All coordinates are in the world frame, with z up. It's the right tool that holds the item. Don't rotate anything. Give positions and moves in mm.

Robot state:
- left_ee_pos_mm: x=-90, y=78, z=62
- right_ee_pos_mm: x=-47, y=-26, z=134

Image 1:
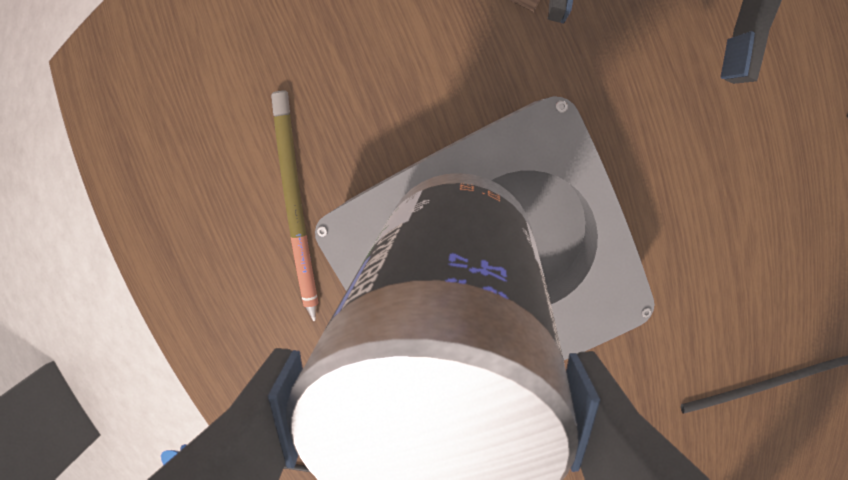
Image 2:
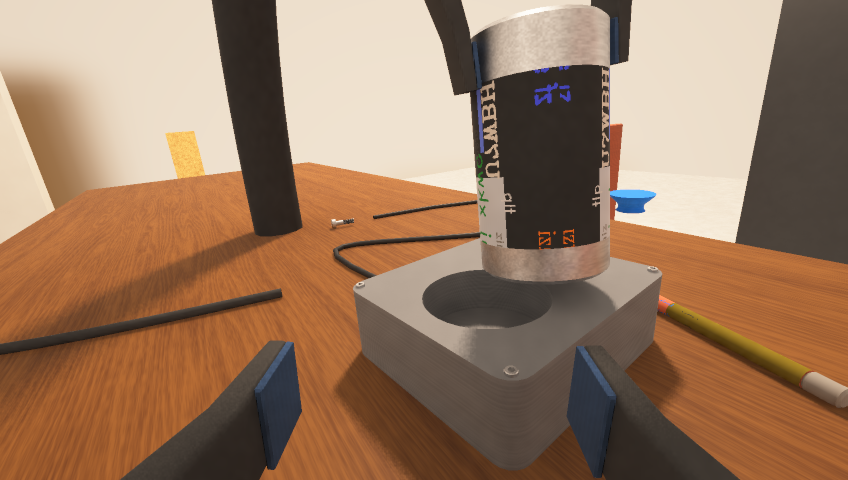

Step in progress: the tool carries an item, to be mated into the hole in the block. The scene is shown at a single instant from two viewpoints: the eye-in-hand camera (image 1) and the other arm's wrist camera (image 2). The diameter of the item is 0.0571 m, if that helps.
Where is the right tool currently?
x=-47, y=-26, z=134
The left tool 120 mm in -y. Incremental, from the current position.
x=0, y=-120, z=0
